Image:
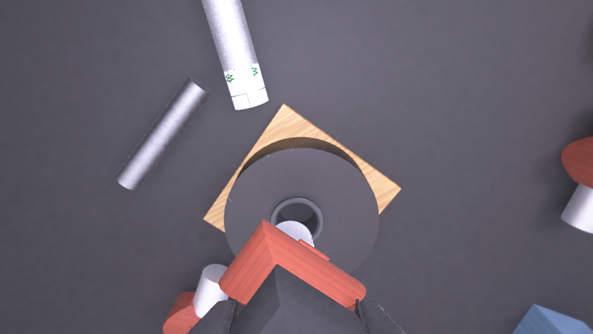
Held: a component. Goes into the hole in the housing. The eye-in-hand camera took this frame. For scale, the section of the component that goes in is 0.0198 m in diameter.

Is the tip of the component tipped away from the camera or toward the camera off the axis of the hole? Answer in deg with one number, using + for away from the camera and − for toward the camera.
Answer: 7.0

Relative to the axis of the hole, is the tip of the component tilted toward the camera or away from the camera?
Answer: Away

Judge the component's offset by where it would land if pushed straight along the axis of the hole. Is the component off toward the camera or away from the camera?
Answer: toward the camera

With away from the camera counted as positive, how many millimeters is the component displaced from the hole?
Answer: -4.7 mm

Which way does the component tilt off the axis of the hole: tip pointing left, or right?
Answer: Left

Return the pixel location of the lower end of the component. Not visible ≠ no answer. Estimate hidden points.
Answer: (289, 241)

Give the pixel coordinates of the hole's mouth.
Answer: (297, 223)

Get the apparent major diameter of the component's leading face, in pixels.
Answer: 43 px

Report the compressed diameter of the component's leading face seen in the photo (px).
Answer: 40 px

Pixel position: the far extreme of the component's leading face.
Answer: (289, 262)

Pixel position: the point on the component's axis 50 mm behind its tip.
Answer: (294, 307)

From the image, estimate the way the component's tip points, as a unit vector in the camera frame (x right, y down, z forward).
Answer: [-0.05, -0.18, 0.98]

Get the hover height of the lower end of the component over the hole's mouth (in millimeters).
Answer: 27.6 mm

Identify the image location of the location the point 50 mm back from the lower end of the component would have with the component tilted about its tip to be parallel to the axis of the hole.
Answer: (286, 324)

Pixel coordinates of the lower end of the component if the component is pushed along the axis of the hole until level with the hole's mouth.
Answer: (290, 214)

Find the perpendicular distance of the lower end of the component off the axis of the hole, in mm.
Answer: 5.7 mm
